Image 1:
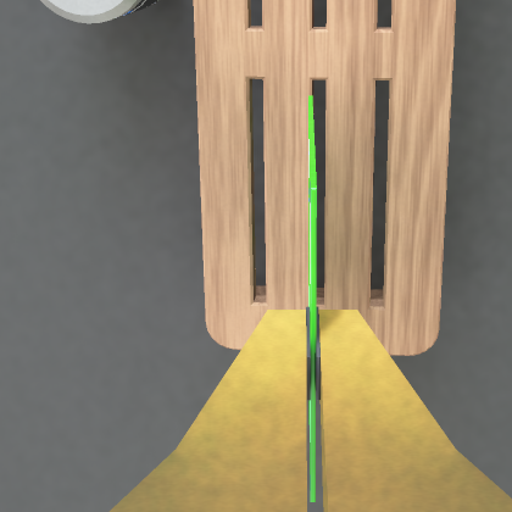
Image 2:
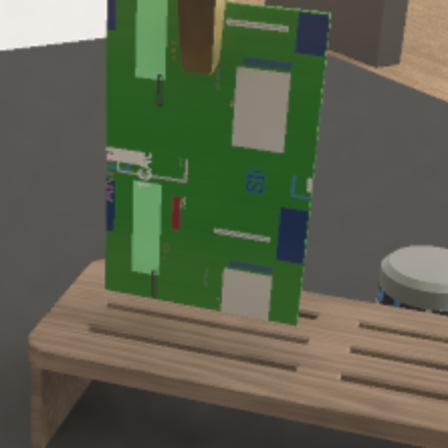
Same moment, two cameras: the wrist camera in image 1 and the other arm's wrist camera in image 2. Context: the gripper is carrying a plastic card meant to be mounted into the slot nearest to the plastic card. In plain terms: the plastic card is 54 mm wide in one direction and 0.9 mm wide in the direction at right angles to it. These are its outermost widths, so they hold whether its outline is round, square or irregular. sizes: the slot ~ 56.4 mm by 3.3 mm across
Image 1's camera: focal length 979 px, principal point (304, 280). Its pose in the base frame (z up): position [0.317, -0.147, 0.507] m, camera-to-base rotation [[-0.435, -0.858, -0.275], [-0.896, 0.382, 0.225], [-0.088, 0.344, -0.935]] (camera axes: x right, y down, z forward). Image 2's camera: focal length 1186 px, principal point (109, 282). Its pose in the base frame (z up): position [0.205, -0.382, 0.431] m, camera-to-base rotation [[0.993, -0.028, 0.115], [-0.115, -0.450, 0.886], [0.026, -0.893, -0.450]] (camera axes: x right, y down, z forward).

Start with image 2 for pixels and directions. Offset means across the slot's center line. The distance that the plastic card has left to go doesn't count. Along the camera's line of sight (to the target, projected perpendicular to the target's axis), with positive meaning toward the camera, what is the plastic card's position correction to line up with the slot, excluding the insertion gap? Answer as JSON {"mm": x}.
{"mm": 2}
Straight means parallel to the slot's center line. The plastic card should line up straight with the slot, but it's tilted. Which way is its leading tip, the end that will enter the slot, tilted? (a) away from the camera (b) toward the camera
a
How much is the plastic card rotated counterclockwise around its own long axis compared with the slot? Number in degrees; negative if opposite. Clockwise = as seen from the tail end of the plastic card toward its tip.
0.0
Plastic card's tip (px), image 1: (310, 208)
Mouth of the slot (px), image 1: (318, 197)
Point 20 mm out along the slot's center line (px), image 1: (311, 221)
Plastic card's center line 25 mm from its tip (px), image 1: (310, 239)
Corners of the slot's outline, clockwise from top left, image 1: (311, 80), (325, 80), (324, 305), (311, 305)
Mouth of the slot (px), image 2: (203, 321)
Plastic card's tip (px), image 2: (199, 307)
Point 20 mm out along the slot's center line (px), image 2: (208, 255)
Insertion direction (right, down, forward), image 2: [-0.03, 0.89, 0.45]
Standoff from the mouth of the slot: 3 mm
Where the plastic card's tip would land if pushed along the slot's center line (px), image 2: (198, 317)
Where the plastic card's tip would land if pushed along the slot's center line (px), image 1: (311, 204)
